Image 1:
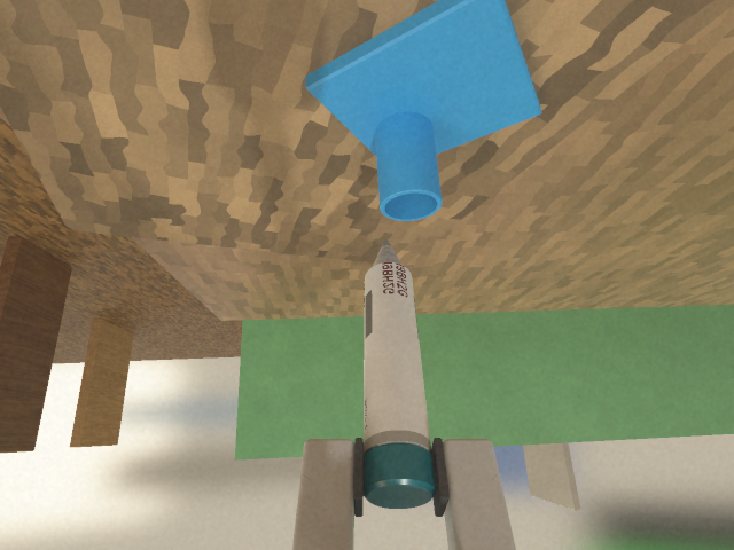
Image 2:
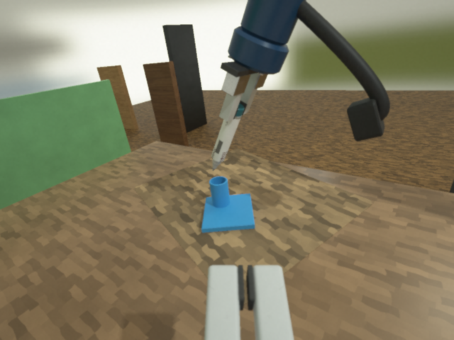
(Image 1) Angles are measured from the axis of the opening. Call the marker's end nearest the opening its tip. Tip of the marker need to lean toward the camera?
Yes

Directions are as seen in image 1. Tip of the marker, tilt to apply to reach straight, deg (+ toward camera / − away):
27°

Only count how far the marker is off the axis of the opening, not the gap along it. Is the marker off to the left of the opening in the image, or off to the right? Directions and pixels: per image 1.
It's off to the left.

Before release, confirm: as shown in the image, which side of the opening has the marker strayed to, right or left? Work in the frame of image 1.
Left

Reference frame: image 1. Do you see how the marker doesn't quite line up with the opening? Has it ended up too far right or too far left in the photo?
It's ended up too far left.

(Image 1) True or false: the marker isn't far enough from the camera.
False

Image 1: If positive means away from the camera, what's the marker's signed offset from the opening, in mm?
+13.3 mm

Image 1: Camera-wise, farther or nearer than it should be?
Farther
